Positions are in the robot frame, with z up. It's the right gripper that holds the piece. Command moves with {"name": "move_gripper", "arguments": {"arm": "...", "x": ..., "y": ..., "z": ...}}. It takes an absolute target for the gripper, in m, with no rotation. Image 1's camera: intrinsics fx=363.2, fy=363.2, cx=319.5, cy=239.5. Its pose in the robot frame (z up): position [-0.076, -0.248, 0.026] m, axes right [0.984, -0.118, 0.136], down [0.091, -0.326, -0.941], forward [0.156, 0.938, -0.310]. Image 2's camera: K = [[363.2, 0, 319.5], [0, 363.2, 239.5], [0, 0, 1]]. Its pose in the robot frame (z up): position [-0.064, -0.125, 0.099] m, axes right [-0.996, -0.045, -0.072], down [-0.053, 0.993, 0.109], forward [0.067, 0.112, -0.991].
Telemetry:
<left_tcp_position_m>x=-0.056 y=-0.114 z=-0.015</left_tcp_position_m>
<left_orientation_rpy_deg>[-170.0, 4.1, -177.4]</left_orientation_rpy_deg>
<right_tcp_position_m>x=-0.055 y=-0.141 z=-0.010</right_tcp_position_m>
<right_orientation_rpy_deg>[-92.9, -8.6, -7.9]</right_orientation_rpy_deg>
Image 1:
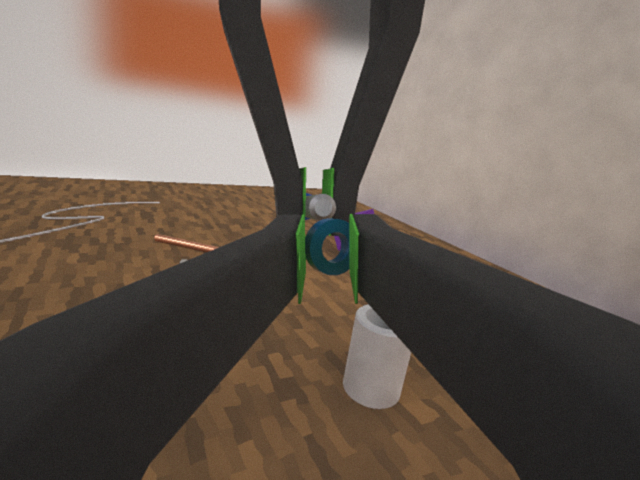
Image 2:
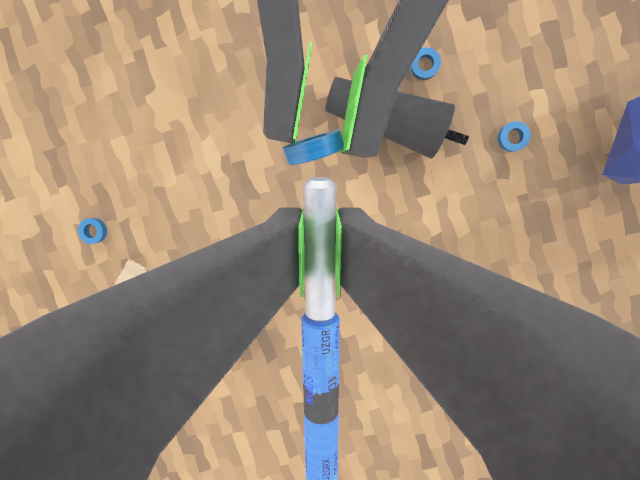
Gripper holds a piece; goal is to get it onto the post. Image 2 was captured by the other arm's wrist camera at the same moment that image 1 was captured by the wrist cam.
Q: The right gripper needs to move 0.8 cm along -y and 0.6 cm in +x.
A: {"name": "move_gripper", "arguments": {"arm": "right", "x": -0.049, "y": -0.149, "z": -0.010}}

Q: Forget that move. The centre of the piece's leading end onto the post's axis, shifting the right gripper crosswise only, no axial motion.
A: {"name": "move_gripper", "arguments": {"arm": "right", "x": -0.057, "y": -0.138, "z": 0.002}}
